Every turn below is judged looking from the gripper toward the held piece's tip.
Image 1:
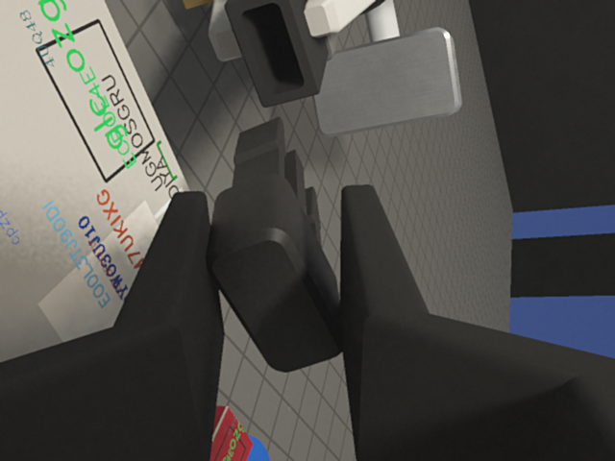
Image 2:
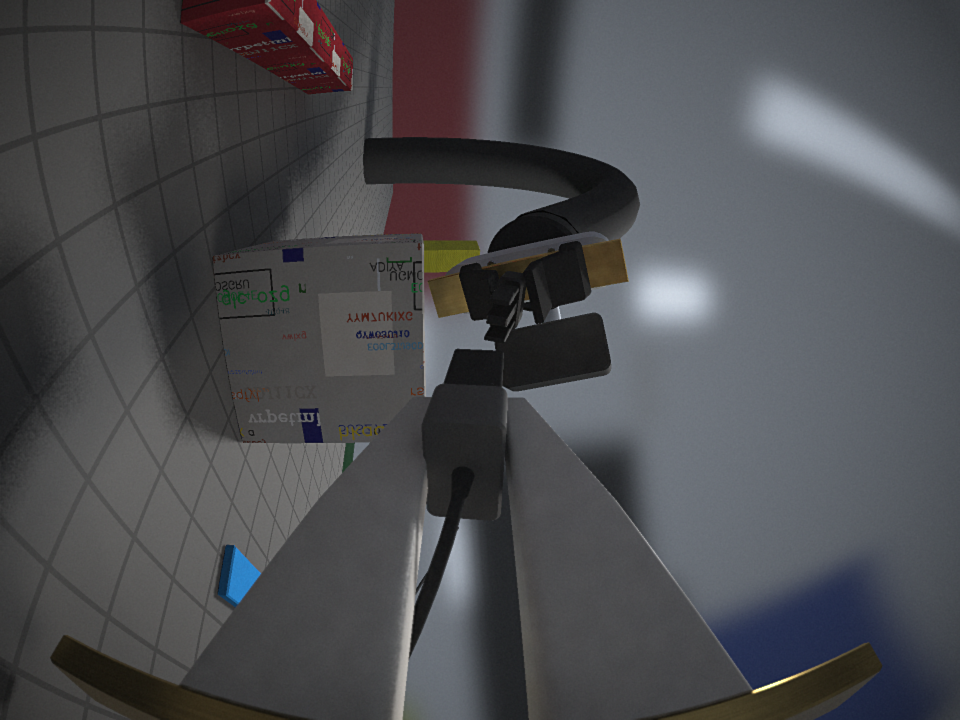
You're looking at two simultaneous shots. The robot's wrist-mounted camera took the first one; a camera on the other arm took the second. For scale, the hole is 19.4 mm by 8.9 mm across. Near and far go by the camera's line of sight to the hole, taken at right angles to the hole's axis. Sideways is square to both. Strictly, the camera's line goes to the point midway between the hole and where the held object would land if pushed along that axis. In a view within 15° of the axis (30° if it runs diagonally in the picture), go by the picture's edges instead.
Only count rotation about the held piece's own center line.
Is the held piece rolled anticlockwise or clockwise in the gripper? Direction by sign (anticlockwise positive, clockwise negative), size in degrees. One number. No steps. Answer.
21
